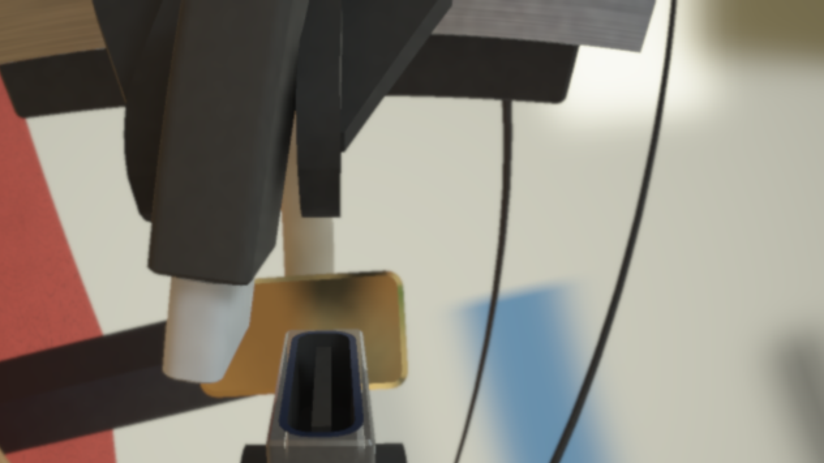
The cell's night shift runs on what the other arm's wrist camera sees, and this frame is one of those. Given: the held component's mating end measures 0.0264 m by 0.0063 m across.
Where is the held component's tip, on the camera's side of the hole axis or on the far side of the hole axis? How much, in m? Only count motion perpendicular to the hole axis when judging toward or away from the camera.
far side, 0.0064 m
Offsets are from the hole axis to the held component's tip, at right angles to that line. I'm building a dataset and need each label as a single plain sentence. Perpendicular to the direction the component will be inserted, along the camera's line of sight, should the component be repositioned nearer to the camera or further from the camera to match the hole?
It should be repositioned nearer to the camera.
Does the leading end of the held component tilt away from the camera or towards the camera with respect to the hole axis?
towards
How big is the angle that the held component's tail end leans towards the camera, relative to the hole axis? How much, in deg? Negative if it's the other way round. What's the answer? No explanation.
-4
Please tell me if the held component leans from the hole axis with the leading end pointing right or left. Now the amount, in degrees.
left, 10°
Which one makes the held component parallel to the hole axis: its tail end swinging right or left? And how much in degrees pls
left, 10°
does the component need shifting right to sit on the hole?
yes
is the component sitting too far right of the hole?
no
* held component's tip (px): (211,345)
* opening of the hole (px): (322,374)
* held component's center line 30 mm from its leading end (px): (243,92)
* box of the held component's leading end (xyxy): [164, 318, 247, 384]
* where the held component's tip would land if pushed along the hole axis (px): (212,359)
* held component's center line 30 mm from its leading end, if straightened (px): (195,89)
